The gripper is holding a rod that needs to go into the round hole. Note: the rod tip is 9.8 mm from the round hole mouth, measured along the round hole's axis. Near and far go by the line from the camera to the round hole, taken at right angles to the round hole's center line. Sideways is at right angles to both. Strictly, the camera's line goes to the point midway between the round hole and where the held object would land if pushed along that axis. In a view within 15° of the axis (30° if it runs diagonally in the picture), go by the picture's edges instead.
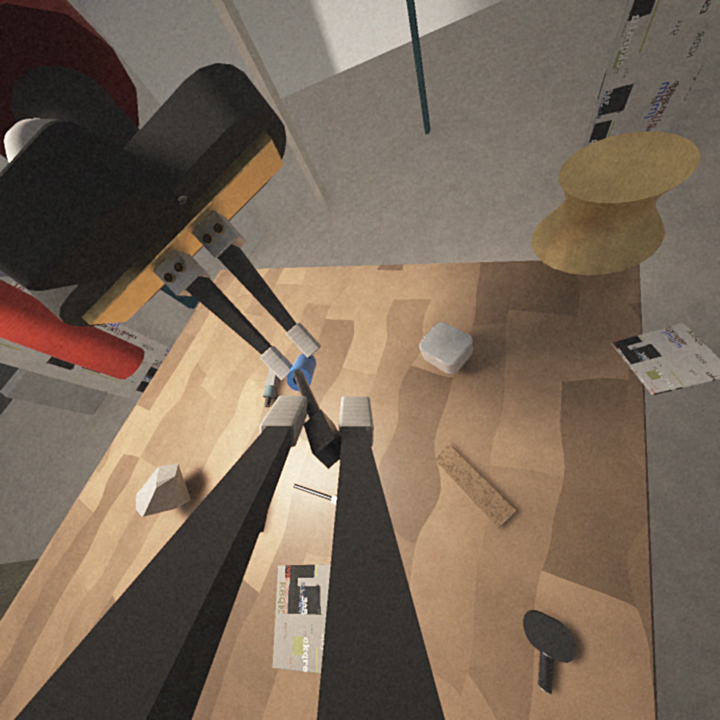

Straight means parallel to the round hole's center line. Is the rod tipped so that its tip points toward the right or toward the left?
Its tip points toward the left.
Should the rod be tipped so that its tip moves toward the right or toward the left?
Its tip should move toward the right.
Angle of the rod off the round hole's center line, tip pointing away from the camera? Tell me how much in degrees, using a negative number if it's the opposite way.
7.1
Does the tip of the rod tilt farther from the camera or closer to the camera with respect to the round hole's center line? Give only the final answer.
farther
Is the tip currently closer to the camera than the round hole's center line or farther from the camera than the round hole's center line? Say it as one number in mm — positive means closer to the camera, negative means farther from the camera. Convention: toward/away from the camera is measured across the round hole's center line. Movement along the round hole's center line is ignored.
6.8
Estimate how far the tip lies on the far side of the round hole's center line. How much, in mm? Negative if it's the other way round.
-6.8
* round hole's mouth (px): (299, 380)
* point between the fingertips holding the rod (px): (324, 405)
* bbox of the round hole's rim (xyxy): [293, 374, 304, 385]
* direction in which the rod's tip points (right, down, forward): [-0.34, -0.25, 0.91]
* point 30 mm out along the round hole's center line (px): (288, 405)
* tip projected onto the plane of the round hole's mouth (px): (301, 367)
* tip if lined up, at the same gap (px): (296, 387)
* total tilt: 15.5°
